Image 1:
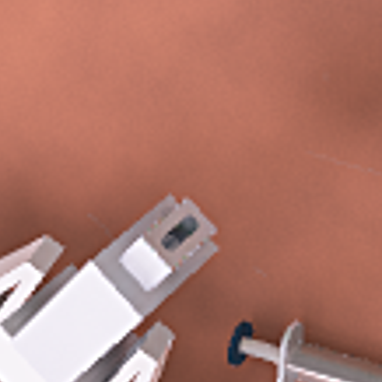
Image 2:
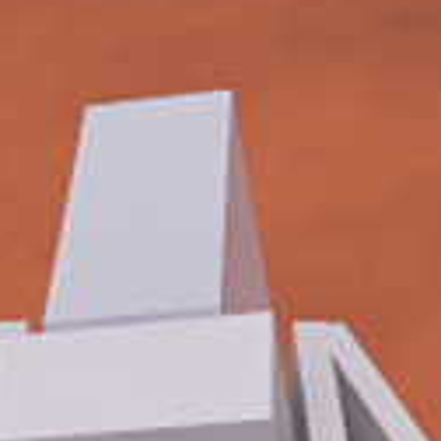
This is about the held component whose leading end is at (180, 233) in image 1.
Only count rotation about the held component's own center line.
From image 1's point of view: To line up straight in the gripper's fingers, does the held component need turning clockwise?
no

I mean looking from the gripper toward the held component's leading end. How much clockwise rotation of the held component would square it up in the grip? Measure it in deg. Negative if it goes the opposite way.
+10.2

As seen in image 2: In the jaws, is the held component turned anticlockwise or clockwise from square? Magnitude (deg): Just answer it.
10.2 deg anticlockwise
